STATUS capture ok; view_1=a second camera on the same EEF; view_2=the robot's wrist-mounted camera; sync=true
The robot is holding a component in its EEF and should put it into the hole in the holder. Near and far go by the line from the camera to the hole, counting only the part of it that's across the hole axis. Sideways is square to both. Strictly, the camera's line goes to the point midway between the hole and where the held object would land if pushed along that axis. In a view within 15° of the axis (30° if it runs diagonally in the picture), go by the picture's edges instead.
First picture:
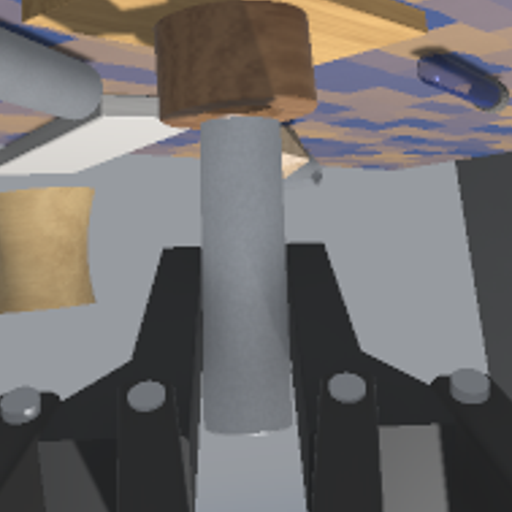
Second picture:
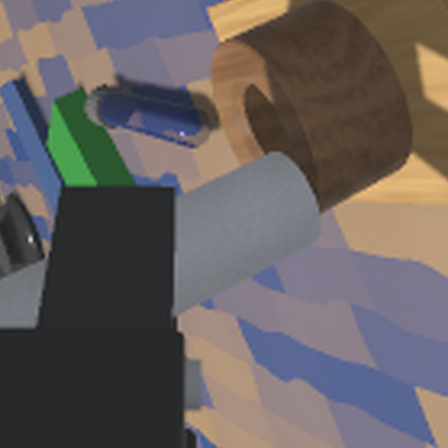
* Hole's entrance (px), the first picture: [239, 115]
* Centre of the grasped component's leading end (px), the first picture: [240, 124]
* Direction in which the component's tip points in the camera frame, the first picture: [-0.04, -0.96, 0.27]
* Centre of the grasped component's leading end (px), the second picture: [291, 197]
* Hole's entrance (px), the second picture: [261, 130]
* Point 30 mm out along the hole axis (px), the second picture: [97, 212]
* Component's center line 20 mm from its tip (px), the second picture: [178, 253]
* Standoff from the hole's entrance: 4.2 mm
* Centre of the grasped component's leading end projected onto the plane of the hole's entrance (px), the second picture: [313, 185]
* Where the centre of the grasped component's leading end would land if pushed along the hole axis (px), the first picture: [238, 100]

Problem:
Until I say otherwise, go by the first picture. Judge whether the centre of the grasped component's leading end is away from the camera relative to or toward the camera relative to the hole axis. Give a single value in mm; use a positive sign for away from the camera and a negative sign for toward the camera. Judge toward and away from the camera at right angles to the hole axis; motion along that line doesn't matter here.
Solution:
-14.0

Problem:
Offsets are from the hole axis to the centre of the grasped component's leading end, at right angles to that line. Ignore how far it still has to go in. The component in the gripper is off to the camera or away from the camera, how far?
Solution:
To the camera, 14.0 mm.

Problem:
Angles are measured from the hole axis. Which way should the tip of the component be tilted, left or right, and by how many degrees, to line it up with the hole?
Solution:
Left, 3 degrees

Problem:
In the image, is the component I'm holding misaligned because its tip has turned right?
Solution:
Yes
